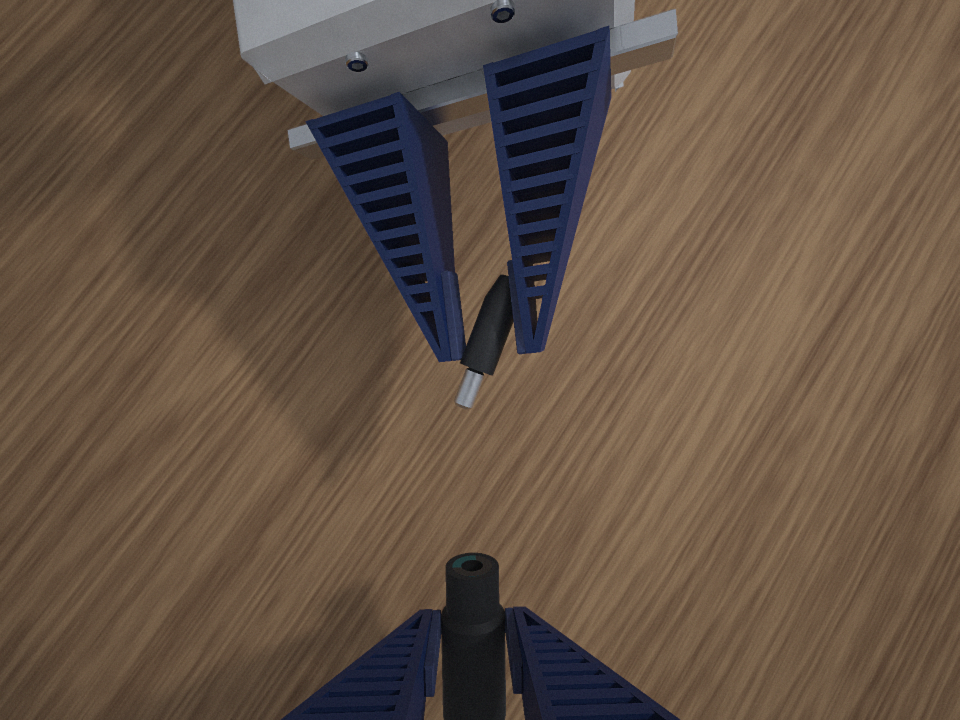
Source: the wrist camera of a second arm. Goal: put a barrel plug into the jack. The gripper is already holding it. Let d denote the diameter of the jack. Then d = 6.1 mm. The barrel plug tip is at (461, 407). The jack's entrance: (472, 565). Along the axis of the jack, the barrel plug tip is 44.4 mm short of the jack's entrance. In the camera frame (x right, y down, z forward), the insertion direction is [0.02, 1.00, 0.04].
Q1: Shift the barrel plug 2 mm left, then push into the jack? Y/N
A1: No. That move goes the wrong way. Tilt the barrel plug's back end 22° left, pivoting on its tip. Move the barrel plug 2 mm right. Then slide it straight in.
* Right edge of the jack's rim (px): (483, 565)
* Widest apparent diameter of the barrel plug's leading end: 14 px
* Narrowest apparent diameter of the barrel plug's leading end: 2 px
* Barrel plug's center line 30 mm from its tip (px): (501, 304)
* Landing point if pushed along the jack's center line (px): (464, 566)
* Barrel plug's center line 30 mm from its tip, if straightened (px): (460, 296)
